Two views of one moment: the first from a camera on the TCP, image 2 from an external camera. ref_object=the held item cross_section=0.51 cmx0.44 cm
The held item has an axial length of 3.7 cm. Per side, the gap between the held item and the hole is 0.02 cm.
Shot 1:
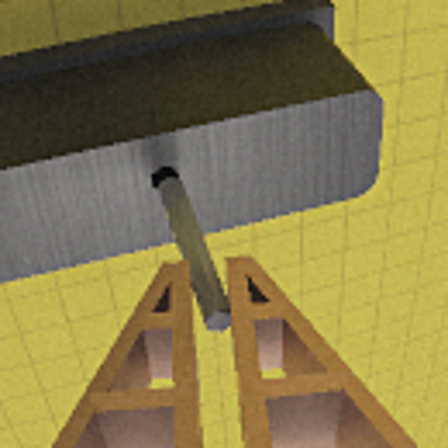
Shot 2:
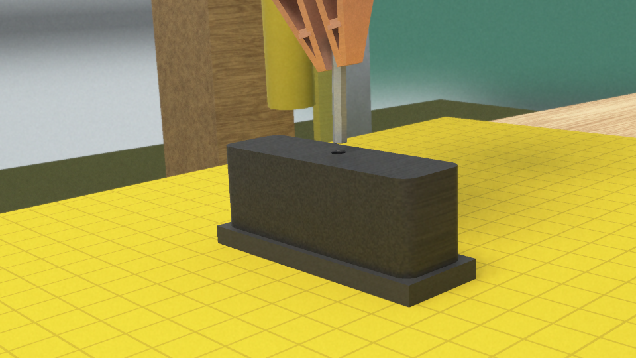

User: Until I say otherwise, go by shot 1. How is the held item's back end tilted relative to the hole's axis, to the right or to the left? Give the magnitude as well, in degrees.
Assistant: left, 1 degree

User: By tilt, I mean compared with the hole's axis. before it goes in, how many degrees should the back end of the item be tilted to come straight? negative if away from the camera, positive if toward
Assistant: -4°

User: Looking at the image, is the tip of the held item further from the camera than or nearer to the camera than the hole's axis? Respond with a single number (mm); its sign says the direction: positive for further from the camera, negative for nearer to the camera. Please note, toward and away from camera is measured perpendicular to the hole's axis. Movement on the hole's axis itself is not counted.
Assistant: -0.4
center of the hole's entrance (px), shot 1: (164, 178)
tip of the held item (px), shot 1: (170, 186)
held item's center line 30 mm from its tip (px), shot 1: (209, 292)
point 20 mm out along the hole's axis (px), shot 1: (192, 247)
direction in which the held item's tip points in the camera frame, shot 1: [-0.25, -0.55, 0.79]
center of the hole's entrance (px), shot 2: (338, 152)
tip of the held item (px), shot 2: (339, 142)
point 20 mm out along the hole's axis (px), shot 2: (336, 94)
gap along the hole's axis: 3.3 mm
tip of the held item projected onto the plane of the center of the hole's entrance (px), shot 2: (340, 152)
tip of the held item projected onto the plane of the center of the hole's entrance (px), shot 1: (166, 176)

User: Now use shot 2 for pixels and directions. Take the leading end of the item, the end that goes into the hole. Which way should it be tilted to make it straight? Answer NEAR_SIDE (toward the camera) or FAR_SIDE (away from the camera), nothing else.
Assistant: FAR_SIDE

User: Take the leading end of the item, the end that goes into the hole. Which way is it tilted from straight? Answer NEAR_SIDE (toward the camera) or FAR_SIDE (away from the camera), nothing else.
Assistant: NEAR_SIDE
